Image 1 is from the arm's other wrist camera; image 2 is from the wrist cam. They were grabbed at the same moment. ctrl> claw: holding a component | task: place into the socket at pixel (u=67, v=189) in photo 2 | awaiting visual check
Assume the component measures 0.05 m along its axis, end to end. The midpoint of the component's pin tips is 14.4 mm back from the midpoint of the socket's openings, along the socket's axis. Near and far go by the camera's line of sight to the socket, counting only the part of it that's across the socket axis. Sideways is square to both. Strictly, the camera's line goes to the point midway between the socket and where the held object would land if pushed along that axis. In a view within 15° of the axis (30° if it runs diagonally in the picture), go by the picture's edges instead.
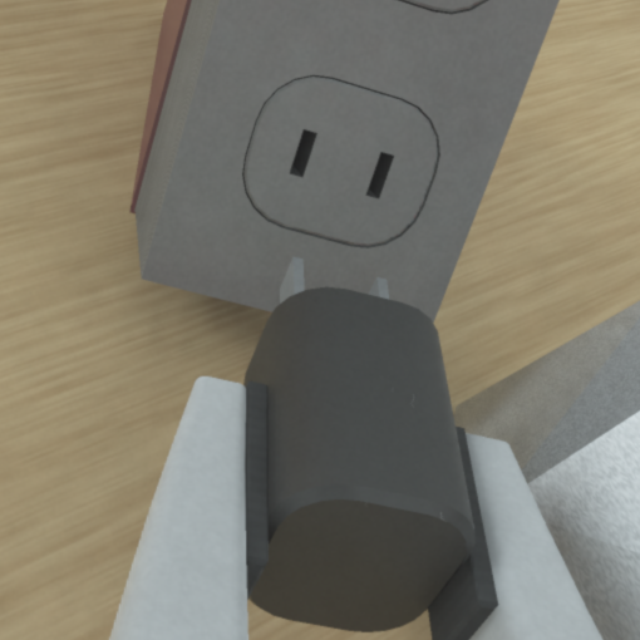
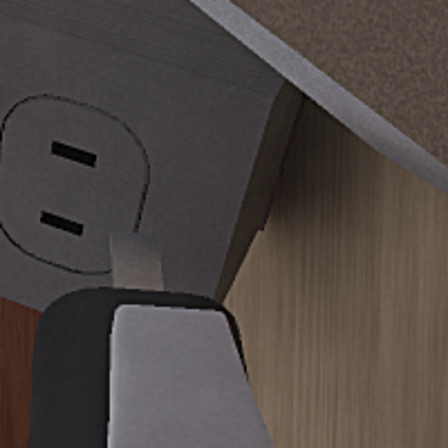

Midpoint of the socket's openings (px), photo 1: (341, 164)
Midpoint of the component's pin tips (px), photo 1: (332, 282)
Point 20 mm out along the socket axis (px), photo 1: (372, 194)
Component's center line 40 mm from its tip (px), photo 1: (349, 499)
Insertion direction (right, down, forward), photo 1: [-0.10, -0.37, 0.92]
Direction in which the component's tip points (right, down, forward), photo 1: [0.03, -0.68, 0.73]
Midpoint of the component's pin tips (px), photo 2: (126, 271)
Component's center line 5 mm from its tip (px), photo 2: (128, 294)
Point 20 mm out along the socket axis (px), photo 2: (13, 260)
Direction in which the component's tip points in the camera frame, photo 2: [0.03, -0.68, 0.73]
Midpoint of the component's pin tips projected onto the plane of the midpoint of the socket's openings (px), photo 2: (159, 218)
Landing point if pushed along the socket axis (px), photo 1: (314, 254)
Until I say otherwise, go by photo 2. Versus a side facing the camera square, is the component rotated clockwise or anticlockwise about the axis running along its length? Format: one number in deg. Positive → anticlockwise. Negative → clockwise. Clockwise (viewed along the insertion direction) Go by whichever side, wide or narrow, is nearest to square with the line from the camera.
-11
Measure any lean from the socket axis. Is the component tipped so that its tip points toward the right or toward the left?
Its tip points toward the left.
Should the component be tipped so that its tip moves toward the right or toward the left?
Its tip should move toward the right.
